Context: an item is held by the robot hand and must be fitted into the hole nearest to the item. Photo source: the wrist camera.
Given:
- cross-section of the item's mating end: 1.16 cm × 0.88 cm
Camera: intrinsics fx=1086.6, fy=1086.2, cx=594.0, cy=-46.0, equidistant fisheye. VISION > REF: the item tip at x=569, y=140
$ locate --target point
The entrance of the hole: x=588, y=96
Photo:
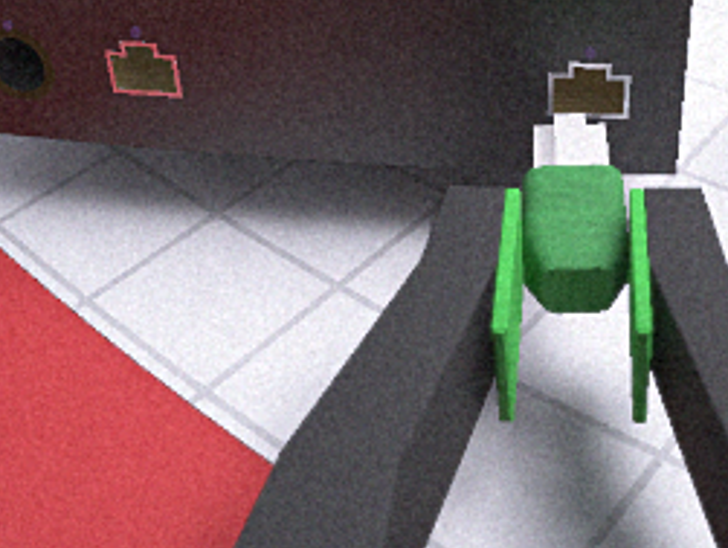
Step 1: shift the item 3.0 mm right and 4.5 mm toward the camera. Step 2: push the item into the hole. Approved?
Not yet. Tilt the item's tail end 2.8° left, pivoting on its tip. Turn it 2.2° clockwise, as seen from its tail end. Then make that move, and slide it straight in.
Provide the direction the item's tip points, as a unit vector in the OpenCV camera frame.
[-0.05, -0.45, 0.89]
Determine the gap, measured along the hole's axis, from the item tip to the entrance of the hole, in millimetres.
6.5 mm
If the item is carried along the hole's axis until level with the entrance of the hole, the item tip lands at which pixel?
x=570, y=117
